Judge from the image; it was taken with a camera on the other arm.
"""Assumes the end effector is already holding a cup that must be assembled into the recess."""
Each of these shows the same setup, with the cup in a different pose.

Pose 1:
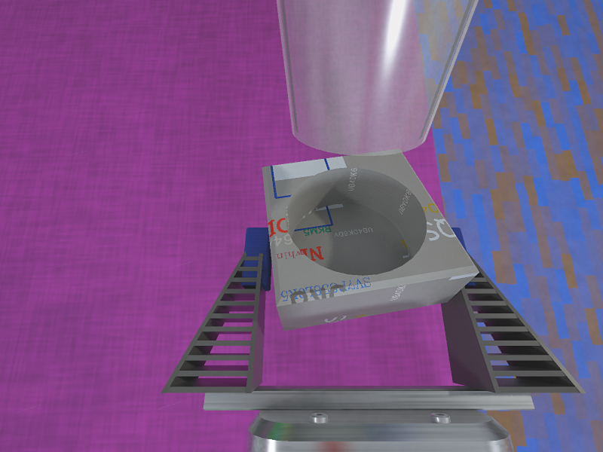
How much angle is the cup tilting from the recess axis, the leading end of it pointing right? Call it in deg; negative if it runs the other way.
2
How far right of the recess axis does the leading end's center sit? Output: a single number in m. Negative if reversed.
-0.0036
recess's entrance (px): (354, 212)

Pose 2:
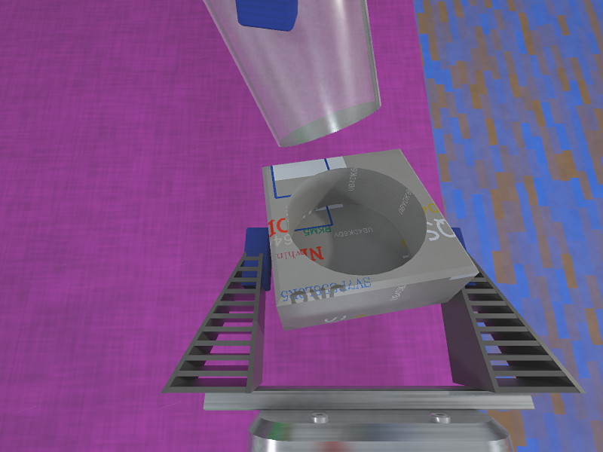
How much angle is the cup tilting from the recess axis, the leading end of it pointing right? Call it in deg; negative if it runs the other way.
23
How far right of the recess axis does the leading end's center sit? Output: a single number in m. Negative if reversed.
-0.0135
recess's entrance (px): (354, 212)

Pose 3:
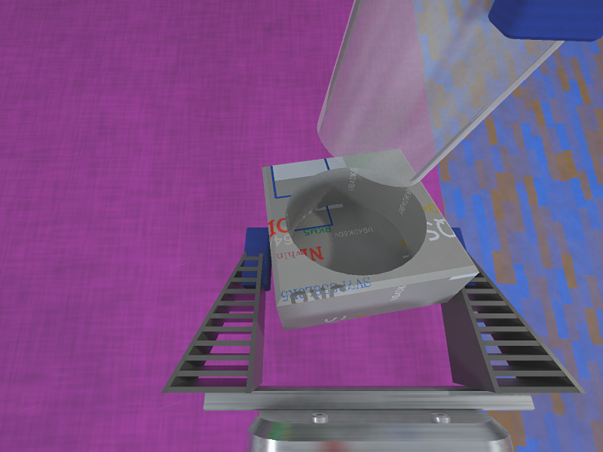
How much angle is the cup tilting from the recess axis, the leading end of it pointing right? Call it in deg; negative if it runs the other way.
-19
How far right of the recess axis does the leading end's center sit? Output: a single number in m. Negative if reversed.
0.0014
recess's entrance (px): (354, 212)

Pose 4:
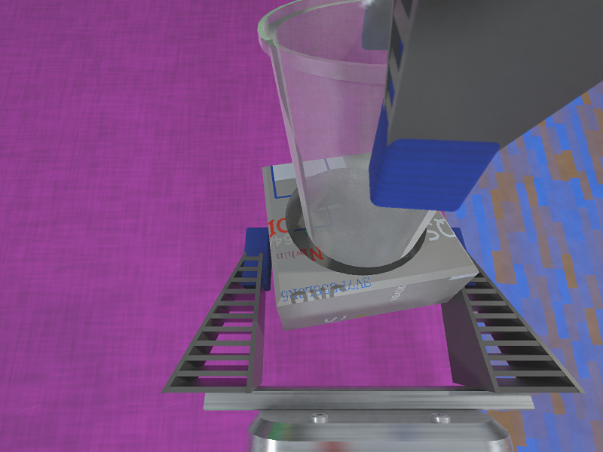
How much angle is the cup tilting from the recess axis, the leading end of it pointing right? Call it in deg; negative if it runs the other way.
2
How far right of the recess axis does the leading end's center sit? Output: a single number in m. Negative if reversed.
0.0027
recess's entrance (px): (354, 212)

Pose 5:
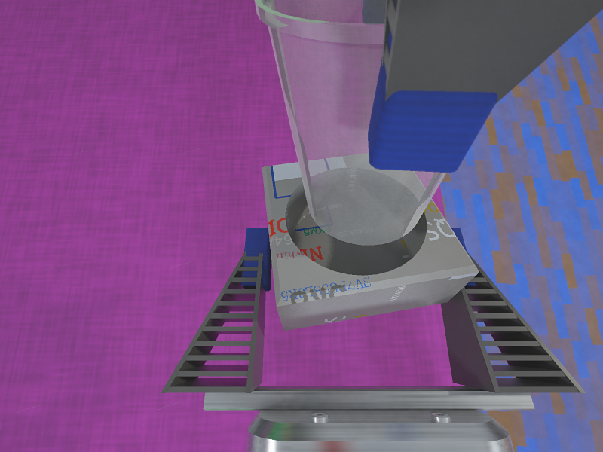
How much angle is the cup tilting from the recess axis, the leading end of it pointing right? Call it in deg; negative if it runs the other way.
3
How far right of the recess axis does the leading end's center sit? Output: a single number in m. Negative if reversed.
0.0022
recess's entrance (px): (354, 212)

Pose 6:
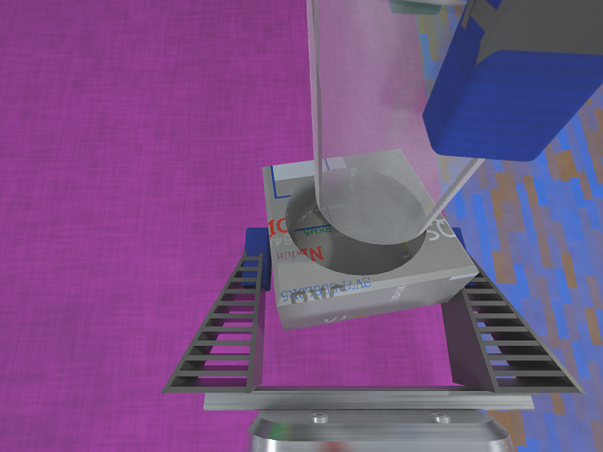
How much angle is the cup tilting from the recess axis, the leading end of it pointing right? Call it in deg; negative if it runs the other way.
-2
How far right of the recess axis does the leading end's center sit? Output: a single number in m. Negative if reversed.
0.0054
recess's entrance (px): (354, 212)

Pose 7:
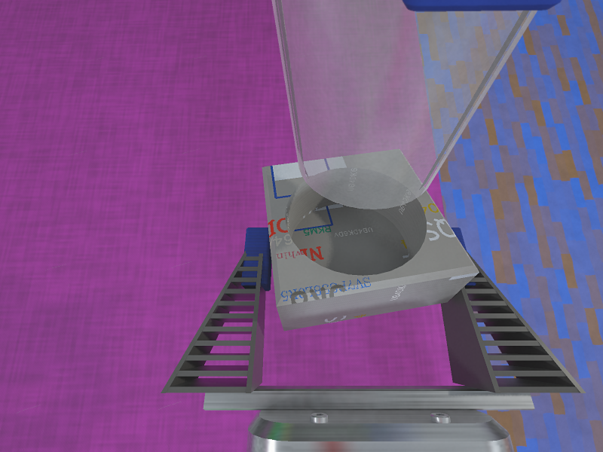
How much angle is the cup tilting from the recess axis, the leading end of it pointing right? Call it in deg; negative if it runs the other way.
0
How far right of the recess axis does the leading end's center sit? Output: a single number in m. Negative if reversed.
0.0000
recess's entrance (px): (354, 212)

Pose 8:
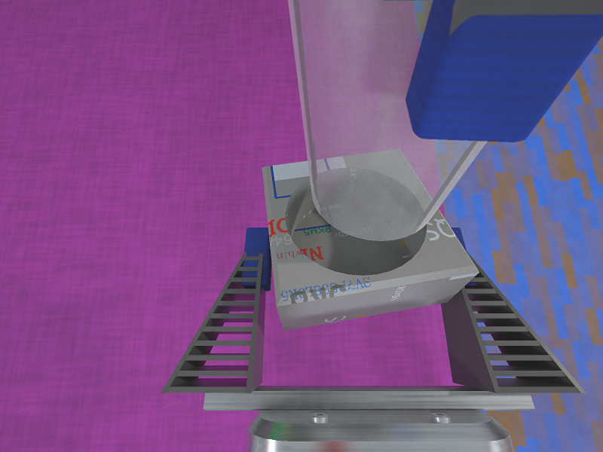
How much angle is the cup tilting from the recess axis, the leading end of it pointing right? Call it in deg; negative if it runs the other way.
0
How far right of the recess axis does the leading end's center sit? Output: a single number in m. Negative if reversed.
0.0043
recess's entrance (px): (354, 212)
